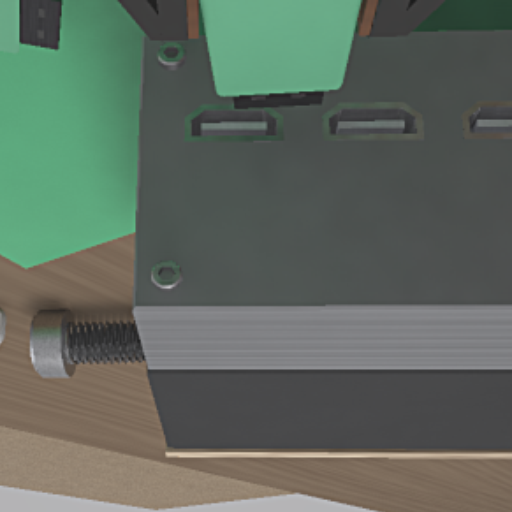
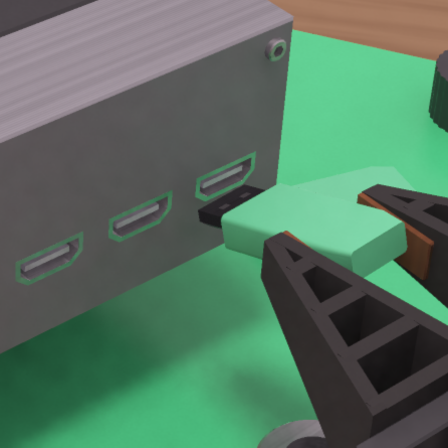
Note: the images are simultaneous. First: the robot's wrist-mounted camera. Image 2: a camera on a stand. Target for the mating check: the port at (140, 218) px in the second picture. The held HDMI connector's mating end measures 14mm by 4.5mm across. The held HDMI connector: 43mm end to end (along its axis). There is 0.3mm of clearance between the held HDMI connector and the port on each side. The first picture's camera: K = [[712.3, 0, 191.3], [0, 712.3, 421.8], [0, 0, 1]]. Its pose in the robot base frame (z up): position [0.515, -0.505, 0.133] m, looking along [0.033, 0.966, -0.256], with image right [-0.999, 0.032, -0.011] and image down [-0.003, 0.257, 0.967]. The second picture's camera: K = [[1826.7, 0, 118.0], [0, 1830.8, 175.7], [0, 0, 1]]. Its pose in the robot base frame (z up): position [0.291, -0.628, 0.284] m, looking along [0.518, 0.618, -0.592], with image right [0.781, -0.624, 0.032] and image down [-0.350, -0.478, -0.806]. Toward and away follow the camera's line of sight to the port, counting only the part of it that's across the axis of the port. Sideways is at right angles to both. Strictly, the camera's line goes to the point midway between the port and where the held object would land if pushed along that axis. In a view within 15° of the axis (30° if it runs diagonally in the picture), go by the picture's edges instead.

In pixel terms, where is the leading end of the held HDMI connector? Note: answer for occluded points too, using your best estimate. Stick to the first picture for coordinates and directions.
(277, 93)

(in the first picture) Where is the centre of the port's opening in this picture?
(372, 121)

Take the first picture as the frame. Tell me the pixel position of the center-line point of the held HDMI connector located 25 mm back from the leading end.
(279, 11)

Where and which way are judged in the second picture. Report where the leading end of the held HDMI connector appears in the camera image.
(221, 206)

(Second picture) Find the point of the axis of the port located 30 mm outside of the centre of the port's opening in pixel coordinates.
(236, 293)

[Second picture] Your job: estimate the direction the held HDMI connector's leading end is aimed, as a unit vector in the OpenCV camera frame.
[-0.66, -0.19, 0.72]

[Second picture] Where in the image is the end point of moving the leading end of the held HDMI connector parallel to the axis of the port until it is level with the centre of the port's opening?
(200, 190)

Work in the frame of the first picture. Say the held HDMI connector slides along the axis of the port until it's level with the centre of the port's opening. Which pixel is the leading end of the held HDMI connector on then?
(274, 121)

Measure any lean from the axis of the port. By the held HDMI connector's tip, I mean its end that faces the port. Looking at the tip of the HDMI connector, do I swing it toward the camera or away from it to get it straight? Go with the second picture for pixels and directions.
Toward

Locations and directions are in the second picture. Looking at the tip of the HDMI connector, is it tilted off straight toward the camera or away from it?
Away

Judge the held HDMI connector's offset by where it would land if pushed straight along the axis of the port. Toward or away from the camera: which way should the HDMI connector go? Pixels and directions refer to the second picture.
Toward the camera

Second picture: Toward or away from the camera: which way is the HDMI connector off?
Away from the camera

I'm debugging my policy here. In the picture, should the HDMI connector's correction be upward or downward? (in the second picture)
Downward

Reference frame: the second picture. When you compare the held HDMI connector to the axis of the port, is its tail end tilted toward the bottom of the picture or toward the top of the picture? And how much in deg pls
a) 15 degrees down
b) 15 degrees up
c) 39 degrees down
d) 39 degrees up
b
